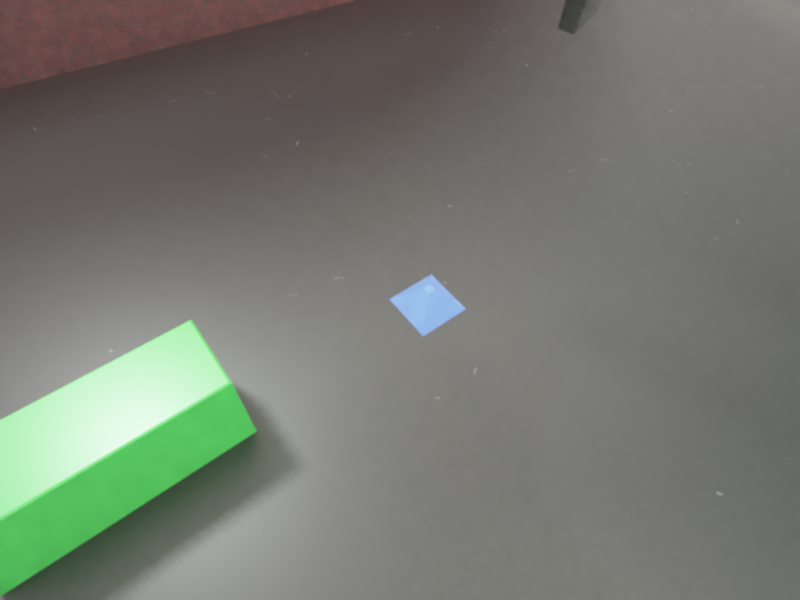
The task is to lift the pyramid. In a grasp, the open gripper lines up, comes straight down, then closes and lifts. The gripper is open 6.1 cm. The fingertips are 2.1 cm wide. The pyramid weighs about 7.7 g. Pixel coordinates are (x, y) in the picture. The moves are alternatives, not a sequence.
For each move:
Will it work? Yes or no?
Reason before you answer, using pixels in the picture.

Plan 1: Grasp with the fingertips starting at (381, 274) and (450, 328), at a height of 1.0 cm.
Way in: clear.
The fingers overlap it by 0.7 cm from their tips.
They meet a corner or a slope.
That's too steep for friction to hold.
Answer: No

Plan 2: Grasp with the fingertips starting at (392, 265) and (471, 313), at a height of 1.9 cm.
Way in: clear.
Between the pads: nothing. They close 0.2 cm short of it.
Answer: No
